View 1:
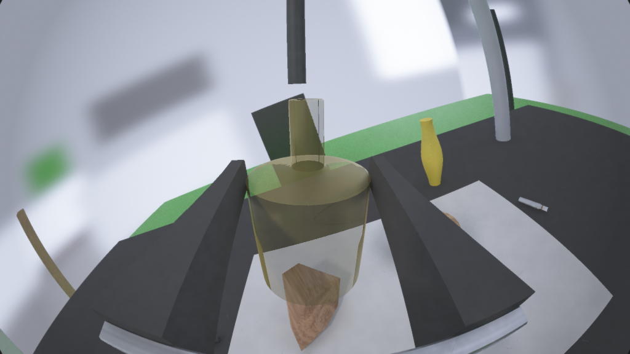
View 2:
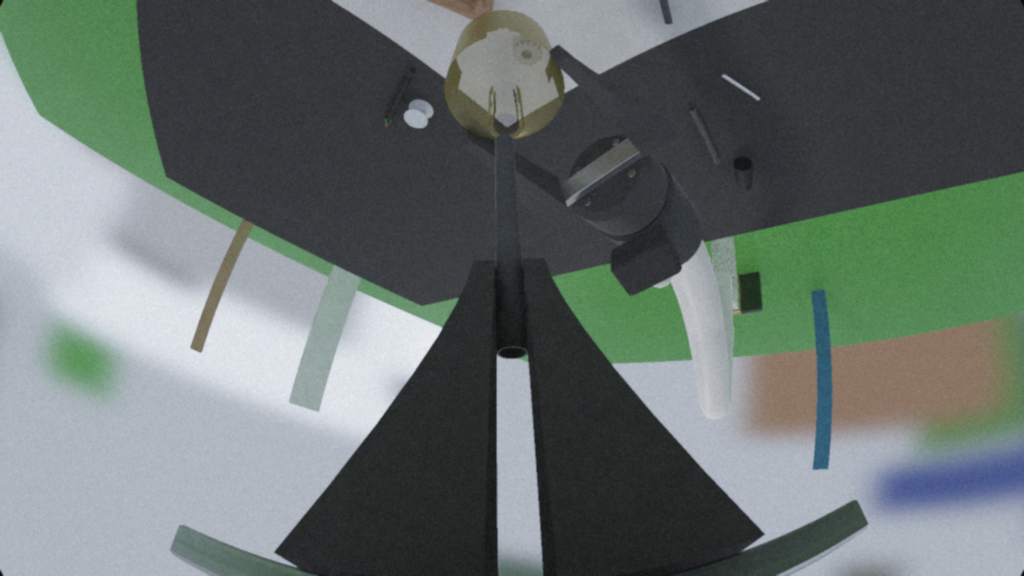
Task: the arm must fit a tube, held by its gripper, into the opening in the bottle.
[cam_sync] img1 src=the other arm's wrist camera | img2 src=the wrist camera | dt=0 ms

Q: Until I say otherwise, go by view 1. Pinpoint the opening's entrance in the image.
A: (306, 99)
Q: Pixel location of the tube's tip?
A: (297, 83)
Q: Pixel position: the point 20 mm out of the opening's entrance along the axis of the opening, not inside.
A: (305, 54)
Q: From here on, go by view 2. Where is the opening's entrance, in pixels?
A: (506, 124)
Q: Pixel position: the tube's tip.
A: (504, 141)
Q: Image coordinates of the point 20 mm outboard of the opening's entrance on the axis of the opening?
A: (507, 150)
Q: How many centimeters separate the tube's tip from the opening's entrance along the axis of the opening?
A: 0.69 cm
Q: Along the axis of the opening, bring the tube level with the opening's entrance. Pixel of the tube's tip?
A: (504, 133)
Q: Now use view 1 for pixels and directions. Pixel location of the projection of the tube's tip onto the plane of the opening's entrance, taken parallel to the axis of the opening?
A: (297, 99)
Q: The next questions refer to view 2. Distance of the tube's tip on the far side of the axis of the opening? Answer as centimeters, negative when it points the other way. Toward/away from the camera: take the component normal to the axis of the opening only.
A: 0.43
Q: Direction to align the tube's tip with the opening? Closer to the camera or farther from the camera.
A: Closer
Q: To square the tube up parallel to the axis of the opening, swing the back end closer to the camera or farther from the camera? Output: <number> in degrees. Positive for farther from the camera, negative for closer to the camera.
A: 0
